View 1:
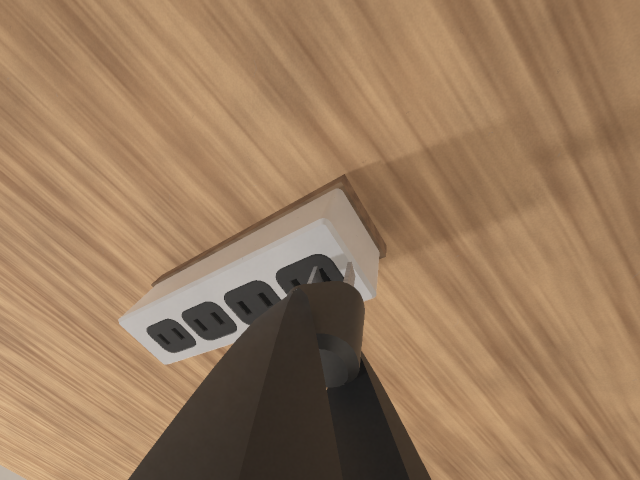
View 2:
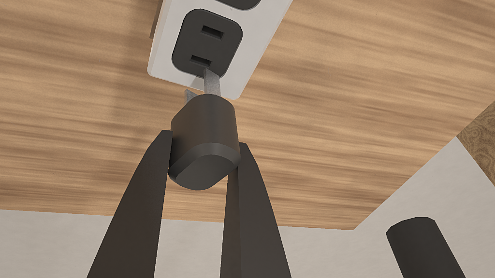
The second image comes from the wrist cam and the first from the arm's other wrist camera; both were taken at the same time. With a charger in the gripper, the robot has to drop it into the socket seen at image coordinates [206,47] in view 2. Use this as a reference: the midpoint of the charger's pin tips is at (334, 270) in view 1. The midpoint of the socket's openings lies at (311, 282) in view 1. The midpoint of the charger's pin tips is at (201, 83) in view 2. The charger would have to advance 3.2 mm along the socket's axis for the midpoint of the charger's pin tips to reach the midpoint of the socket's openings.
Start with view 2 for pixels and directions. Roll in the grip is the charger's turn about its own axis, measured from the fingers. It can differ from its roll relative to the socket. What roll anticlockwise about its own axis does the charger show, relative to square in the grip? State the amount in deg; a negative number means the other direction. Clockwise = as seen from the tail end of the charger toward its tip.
-24
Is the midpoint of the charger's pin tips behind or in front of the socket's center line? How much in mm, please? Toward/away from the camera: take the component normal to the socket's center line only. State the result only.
13.6 mm behind
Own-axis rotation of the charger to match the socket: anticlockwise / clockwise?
Anticlockwise
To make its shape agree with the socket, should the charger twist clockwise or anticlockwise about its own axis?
Anticlockwise
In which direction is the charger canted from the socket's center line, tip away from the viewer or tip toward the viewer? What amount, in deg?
3° toward
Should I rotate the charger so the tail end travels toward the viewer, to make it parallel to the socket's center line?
Yes
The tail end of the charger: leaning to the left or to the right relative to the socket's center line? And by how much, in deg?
1° right
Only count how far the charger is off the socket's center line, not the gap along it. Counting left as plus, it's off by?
2.0 mm
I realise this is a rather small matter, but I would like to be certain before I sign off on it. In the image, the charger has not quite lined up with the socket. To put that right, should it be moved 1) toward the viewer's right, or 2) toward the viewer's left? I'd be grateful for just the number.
1
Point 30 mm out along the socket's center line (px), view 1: (288, 342)
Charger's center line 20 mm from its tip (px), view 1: (324, 306)
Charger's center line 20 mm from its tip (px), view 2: (202, 119)
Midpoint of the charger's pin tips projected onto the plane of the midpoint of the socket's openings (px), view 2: (201, 78)
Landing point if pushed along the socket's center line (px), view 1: (336, 265)
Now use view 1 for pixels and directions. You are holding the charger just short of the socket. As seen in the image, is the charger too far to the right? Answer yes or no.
Yes
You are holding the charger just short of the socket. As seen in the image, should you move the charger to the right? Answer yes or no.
No
